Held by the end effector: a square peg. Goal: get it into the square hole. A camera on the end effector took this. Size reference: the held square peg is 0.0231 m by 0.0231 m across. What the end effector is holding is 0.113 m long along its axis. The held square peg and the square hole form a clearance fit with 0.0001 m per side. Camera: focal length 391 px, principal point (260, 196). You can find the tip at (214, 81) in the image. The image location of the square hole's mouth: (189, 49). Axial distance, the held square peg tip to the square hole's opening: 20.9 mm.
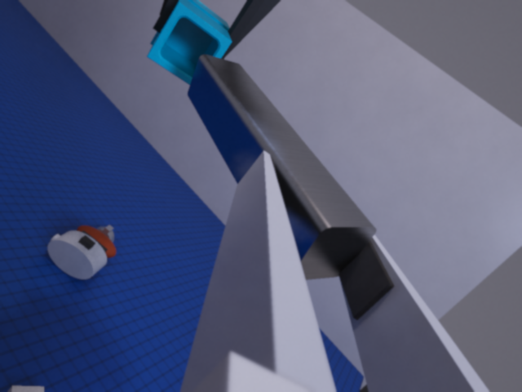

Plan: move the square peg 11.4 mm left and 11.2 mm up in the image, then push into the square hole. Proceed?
Not yet. Tilt the square peg's rear end 15° left and 13° up in the image, pivoting on its tip. Twist it 15° clockwise, as seen from its rear end. Then make that move, and push it straight in.

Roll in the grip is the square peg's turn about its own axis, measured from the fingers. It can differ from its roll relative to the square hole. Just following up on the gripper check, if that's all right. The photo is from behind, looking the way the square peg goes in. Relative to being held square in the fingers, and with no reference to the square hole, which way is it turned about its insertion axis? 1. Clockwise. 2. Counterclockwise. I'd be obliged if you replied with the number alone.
2

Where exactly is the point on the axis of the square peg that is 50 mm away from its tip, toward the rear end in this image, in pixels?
(254, 138)

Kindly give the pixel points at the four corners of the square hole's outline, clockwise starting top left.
(181, 14), (221, 43), (196, 81), (157, 54)

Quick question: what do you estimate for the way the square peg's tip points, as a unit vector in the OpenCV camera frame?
[-0.40, -0.65, 0.65]

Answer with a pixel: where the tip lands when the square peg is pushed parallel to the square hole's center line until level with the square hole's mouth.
(213, 70)
